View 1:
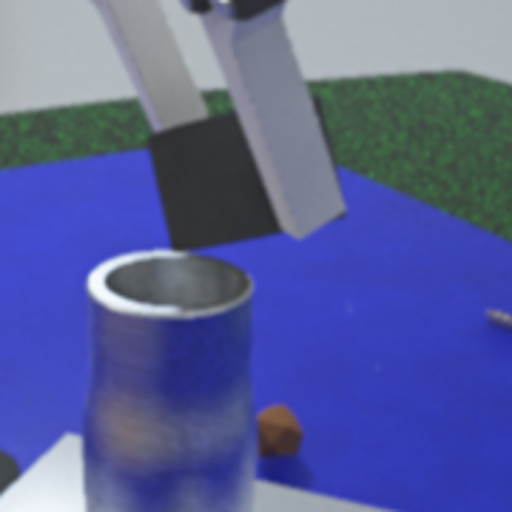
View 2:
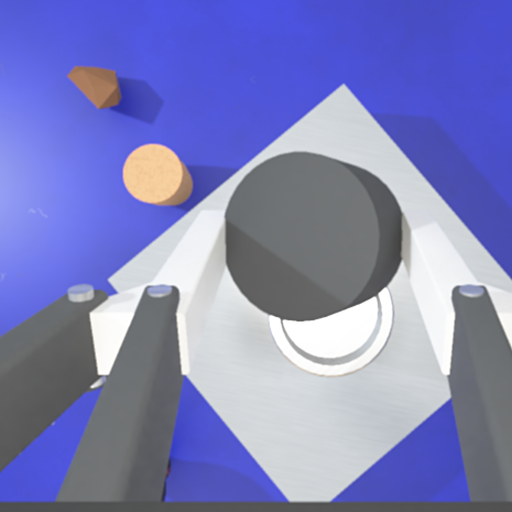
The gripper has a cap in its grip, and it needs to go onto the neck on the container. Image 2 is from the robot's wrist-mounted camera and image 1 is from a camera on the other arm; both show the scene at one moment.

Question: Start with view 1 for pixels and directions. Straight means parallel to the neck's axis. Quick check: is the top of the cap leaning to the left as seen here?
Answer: Yes.
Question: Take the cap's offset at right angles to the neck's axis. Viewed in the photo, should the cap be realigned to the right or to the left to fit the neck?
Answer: Left
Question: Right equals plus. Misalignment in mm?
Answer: 21.4 mm
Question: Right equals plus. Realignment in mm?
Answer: -21.4 mm
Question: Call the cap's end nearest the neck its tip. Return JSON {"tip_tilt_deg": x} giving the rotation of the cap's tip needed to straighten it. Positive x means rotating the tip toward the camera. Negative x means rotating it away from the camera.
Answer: {"tip_tilt_deg": -17.5}
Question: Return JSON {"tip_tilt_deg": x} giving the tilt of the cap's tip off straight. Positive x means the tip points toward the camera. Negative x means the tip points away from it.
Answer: {"tip_tilt_deg": 17.5}
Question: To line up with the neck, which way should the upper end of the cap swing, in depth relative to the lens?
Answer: Toward the lens
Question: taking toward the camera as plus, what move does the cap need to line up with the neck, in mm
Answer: +10.8 mm
